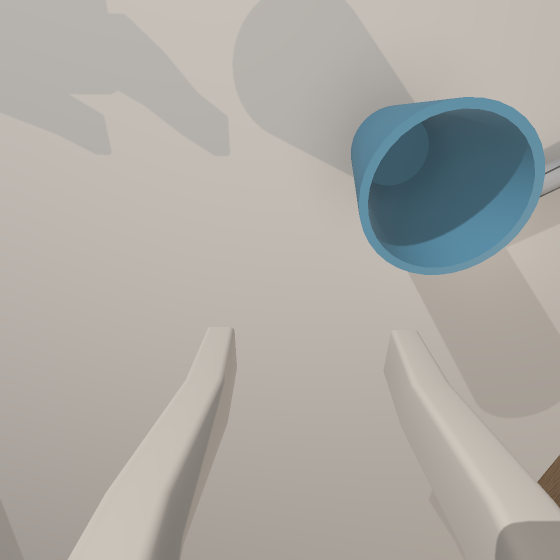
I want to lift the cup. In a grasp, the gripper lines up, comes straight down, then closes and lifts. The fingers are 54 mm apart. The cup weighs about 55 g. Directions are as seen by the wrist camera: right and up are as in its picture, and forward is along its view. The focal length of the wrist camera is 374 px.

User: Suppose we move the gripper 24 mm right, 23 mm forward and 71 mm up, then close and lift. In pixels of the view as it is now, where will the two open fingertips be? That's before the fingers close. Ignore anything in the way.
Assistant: [300, 170] and [429, 172]

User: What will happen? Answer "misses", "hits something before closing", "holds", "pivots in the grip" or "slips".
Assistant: holds

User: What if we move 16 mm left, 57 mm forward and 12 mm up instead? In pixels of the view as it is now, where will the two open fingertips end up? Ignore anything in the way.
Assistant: [218, 305] and [324, 307]

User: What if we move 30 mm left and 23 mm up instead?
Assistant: [152, 286] and [303, 289]

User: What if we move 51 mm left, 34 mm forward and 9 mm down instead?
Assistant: [130, 356] and [250, 358]

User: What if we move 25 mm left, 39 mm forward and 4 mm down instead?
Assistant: [191, 342] and [308, 344]

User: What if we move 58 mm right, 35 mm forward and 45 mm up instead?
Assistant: [372, 236] and [492, 238]

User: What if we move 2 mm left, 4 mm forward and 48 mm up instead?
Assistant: [231, 218] and [378, 220]

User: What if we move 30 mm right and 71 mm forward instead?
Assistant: [306, 325] and [405, 327]

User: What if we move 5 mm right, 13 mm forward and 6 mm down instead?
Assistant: [252, 358] and [390, 360]
